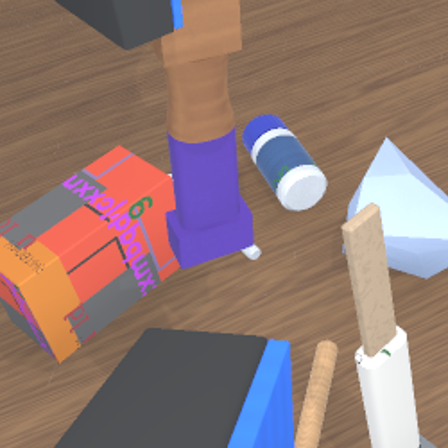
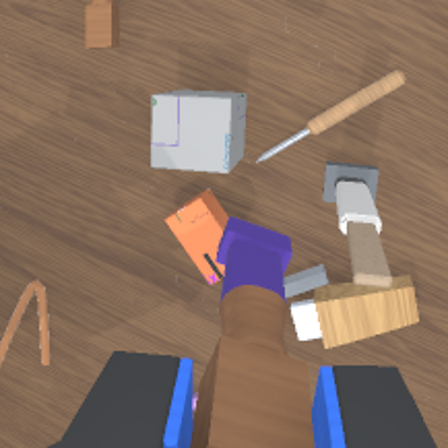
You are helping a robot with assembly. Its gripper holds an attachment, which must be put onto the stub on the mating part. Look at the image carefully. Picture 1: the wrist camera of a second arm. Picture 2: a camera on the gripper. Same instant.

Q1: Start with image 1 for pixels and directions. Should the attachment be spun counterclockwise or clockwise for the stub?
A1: Counterclockwise
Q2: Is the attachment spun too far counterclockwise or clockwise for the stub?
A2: Clockwise
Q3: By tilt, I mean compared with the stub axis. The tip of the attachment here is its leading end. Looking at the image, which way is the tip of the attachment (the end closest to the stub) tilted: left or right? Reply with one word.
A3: left
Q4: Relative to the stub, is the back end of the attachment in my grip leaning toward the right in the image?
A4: Yes
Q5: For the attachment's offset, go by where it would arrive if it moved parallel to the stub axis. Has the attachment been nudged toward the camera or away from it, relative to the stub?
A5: Toward it
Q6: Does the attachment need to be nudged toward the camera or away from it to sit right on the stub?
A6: Away from it
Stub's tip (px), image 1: (360,214)
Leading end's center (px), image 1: (211,245)
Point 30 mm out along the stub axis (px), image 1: (345,121)
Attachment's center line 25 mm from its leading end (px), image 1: (204,159)
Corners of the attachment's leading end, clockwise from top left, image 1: (168,243), (239,221), (254,246), (182,270)
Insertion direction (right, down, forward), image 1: [0.07, 0.77, 0.63]
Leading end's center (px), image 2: (254,241)
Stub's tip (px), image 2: (373,281)
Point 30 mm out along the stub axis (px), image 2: (384,334)
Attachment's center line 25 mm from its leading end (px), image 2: (253,289)
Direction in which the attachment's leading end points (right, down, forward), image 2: [0.09, -0.40, 0.91]
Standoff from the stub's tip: 10 mm
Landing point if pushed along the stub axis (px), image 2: (258,229)
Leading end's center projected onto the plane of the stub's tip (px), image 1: (221,274)
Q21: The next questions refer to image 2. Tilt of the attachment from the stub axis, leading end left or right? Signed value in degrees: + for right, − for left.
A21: -7
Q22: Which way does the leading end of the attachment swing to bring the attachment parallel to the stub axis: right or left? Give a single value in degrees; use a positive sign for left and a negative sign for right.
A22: -7
